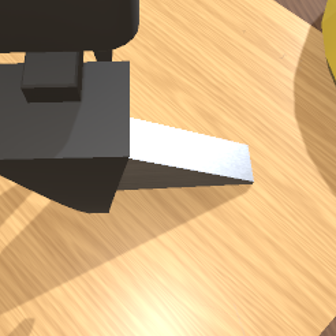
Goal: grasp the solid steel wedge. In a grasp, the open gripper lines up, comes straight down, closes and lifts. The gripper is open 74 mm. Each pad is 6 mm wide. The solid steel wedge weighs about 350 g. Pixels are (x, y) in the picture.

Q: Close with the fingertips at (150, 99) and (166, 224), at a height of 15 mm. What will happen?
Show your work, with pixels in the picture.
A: Way in: clear.
The fingers overlap it by 13 mm from their tips.
Width at the pads: 22 mm
Once gripped, the pads press on it head-on.
Weight: about 350 g
Center of mass: (150, 156), 4 mm horizontally from the middle of where it's gripped
The pads can hold that.
Answer: It's held firmly, and lifts cleanly.
